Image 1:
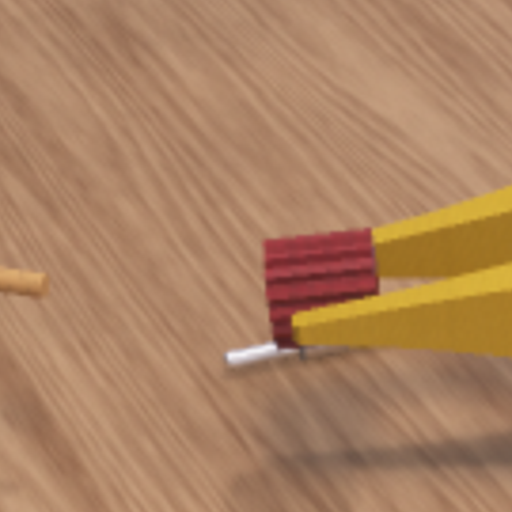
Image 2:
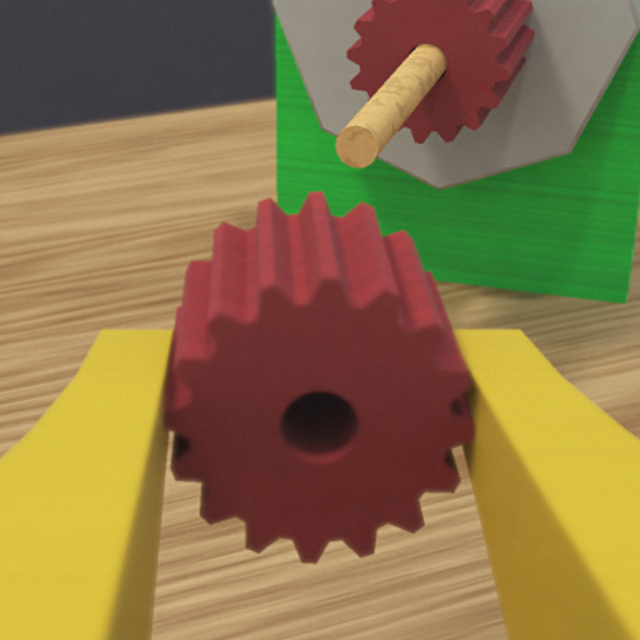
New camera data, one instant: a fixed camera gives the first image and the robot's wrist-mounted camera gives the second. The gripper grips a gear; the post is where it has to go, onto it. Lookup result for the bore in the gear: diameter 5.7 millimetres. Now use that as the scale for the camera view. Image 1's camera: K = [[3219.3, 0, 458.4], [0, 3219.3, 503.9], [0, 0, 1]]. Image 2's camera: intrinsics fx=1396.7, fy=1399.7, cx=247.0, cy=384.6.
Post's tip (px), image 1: [45, 286]
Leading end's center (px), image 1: [270, 295]
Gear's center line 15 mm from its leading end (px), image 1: [342, 287]
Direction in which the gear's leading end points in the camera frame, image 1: [-0.99, 0.11, 0.02]
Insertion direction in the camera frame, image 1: [-0.96, -0.15, 0.25]
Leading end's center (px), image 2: [307, 319]
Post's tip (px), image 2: [356, 146]
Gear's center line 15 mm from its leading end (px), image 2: [315, 388]
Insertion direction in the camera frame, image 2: [0.33, -0.45, 0.83]
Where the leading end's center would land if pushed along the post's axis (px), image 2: [426, 150]
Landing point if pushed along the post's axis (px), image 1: [60, 266]

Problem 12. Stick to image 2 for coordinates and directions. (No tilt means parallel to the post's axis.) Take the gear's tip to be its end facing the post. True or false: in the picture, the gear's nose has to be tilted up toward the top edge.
True

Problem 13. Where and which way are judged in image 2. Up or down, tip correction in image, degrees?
Up 5°

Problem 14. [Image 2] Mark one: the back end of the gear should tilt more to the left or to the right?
left

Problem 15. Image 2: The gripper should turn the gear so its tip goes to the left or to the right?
So the tip goes to the right.

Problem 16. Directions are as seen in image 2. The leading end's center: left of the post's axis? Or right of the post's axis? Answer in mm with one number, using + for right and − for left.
8.2

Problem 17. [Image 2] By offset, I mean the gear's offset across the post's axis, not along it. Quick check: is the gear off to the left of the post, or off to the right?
It's off to the right.
